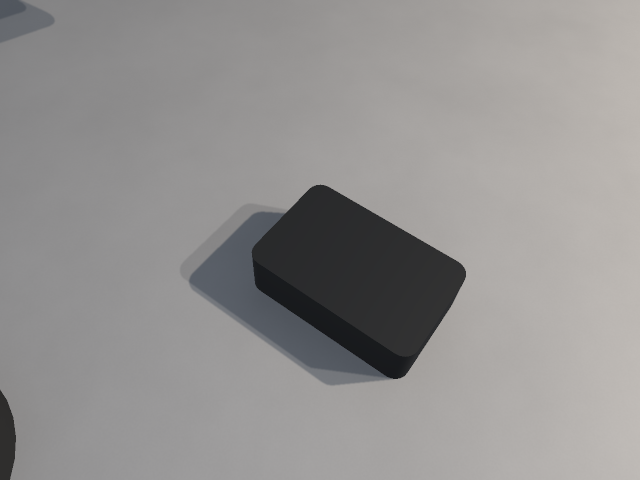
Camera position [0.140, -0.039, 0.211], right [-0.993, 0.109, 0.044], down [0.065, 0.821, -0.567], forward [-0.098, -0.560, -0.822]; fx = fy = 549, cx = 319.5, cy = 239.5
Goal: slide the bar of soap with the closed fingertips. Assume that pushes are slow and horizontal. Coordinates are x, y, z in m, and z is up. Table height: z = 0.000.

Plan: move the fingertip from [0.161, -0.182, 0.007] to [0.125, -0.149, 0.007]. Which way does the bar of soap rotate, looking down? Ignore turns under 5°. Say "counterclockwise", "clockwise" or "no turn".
counterclockwise
